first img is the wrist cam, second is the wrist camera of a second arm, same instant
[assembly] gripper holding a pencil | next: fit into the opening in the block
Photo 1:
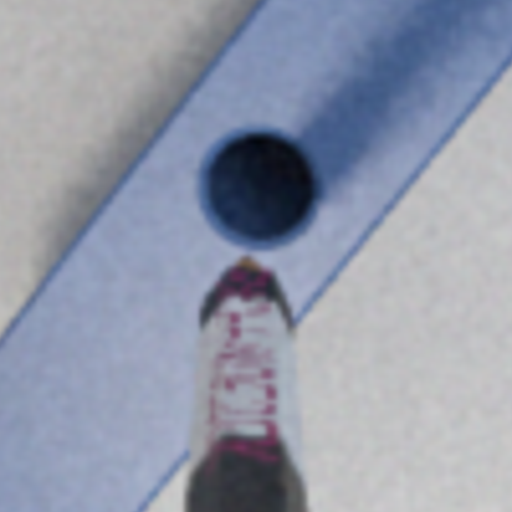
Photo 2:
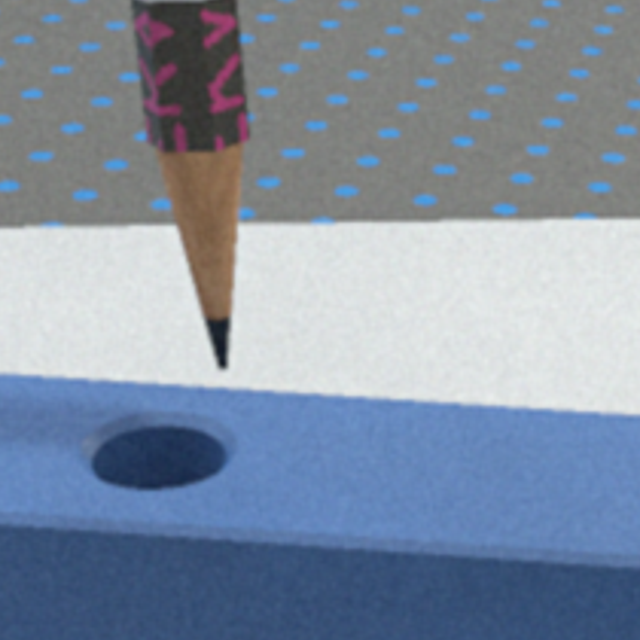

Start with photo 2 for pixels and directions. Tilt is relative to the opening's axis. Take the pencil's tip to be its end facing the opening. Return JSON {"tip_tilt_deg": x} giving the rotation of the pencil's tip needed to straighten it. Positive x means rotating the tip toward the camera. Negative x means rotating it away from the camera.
{"tip_tilt_deg": -8}
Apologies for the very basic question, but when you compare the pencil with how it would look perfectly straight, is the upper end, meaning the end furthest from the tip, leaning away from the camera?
Yes
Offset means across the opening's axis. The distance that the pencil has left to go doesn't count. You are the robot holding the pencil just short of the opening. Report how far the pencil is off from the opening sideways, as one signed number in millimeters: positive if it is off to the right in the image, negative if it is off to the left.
+6.2 mm
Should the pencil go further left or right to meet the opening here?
left
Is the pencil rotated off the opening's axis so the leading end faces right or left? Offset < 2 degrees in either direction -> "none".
right
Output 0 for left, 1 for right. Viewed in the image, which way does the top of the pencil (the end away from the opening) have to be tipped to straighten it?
1
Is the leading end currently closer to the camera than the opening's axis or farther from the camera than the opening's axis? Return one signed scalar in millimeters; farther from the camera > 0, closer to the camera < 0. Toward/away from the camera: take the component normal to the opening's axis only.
2.3
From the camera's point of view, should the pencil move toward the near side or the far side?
Toward the near side.
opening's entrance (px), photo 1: (259,188)
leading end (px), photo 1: (246,258)
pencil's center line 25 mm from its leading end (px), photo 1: (246,315)
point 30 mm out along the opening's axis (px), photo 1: (215,243)
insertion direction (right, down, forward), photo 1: [0.15, -0.27, 0.95]
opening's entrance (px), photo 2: (158,449)
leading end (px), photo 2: (222,369)
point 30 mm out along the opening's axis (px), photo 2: (137,141)
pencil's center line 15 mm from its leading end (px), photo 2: (206,210)
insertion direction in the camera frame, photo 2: [-0.04, 0.87, 0.50]
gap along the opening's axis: 6.7 mm
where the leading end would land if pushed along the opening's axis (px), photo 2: (226,432)
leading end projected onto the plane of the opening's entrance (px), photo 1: (255,245)
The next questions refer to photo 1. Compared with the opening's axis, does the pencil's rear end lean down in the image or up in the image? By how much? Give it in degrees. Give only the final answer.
1 degree down
